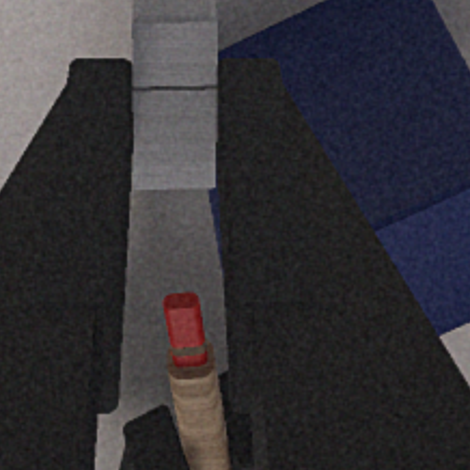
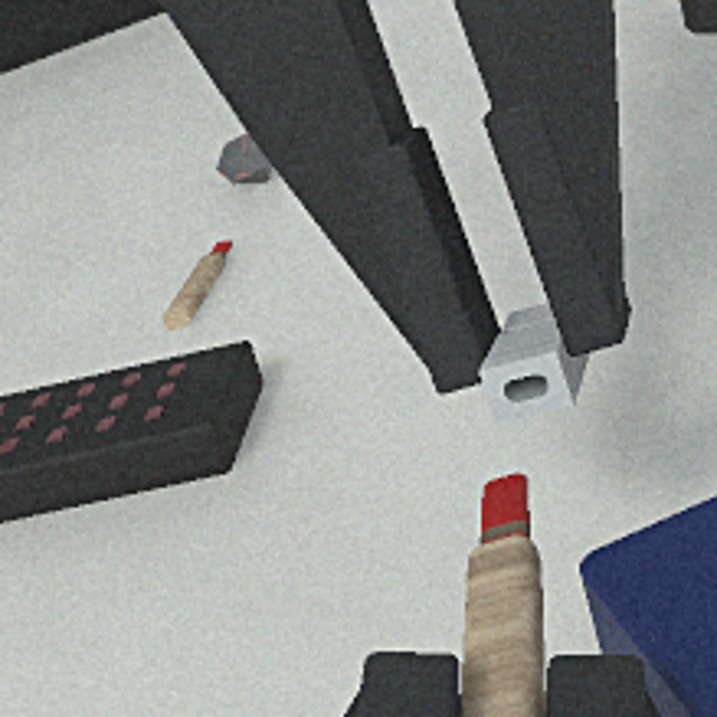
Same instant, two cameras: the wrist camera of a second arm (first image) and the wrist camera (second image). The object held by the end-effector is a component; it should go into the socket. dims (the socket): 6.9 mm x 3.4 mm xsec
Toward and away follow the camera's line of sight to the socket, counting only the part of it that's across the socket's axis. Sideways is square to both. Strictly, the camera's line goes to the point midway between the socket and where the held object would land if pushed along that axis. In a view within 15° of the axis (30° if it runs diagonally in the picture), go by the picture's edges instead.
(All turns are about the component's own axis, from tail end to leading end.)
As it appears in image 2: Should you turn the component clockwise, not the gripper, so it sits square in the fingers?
Yes
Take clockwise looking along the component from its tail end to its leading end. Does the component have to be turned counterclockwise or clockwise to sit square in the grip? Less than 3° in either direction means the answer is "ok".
Clockwise
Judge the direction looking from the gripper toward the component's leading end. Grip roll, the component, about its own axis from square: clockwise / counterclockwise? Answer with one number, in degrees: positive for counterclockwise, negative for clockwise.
+20
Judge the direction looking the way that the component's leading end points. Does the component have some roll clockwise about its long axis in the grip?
No
